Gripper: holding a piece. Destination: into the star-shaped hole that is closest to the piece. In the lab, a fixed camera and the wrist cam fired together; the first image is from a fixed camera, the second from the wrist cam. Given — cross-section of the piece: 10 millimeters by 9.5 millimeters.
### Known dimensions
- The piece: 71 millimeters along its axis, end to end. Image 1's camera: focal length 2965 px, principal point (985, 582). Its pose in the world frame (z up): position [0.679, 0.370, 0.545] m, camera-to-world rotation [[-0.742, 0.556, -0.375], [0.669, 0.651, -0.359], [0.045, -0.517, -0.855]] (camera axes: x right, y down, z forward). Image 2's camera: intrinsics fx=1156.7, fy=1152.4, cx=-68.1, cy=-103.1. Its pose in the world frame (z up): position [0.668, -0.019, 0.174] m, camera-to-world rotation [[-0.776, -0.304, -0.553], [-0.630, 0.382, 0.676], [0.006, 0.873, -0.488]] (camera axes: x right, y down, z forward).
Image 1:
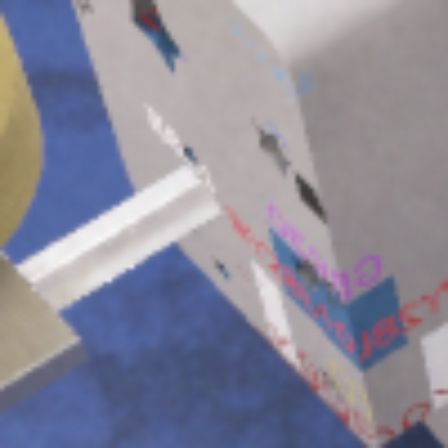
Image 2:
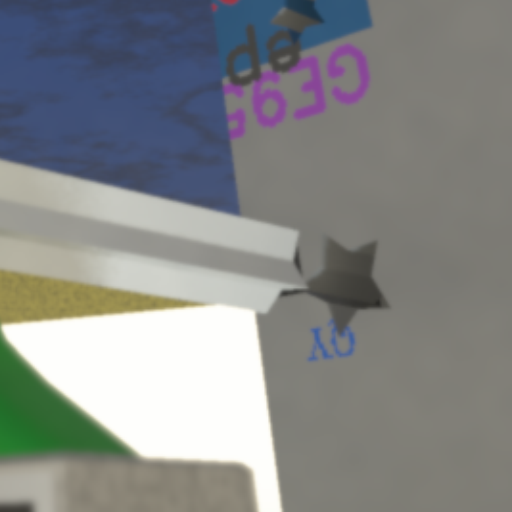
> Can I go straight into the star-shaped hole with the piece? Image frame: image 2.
Yes. It's lined up and straight, so guide it straight in.
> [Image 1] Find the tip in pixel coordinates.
(205, 191)
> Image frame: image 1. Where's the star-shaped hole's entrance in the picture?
(273, 150)
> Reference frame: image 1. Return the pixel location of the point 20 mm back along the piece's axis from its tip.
(104, 252)
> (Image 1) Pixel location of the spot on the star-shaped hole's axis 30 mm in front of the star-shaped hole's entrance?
(123, 241)
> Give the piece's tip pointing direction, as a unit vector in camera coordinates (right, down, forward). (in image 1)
[0.74, -0.56, 0.37]
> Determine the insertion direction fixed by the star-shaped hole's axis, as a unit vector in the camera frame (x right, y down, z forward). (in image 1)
[0.74, -0.56, 0.37]
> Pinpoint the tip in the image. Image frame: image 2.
(274, 266)
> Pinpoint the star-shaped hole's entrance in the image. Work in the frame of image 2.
(344, 280)
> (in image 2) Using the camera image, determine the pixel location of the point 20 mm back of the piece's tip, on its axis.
(157, 242)
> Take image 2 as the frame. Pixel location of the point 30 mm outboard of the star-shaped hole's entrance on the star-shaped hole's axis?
(180, 246)
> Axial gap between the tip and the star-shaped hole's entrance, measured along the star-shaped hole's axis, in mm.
13.7 mm
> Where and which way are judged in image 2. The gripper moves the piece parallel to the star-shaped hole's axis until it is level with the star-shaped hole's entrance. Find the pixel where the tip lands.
(344, 280)
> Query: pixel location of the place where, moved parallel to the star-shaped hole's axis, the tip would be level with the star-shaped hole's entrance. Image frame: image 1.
(273, 150)
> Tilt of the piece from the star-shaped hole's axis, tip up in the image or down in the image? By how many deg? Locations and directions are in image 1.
0.0°
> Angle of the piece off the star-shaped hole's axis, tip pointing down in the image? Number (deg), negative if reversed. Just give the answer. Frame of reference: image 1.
0.0
